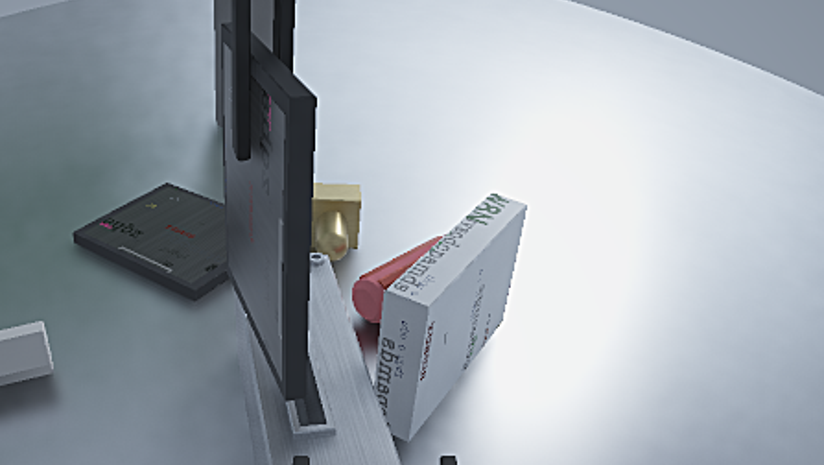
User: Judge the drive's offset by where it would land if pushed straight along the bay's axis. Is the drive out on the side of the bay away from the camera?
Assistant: Yes
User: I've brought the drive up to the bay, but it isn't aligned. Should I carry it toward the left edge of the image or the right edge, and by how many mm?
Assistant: The right edge, 9.9 mm
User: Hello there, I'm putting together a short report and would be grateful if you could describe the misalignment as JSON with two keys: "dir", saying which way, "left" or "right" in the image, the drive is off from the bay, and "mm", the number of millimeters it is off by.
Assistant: {"dir": "left", "mm": 9.9}
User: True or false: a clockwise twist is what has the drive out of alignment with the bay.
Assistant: False
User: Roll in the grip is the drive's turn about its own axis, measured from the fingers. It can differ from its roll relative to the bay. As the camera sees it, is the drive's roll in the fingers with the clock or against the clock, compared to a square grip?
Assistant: against the clock
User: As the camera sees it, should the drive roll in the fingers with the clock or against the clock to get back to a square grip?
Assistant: with the clock
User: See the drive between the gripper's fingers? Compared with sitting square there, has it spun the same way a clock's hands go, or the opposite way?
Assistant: It has spun the opposite way to a clock's hands, by 6°.
